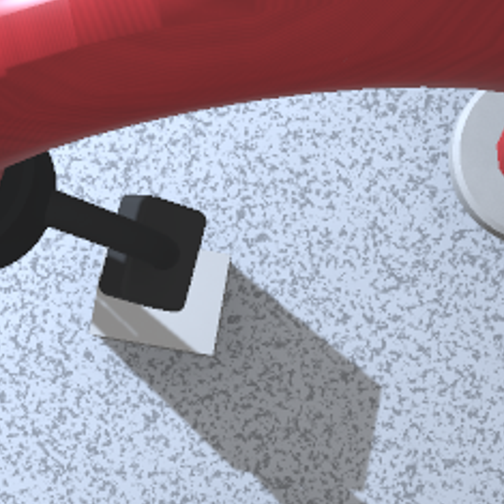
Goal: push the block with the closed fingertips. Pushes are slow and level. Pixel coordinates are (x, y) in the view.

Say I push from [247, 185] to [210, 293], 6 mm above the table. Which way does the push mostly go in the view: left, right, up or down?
down

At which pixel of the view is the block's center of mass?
[162, 297]

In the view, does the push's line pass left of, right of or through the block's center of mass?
Right of it

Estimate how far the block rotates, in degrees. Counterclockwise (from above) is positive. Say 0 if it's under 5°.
-30
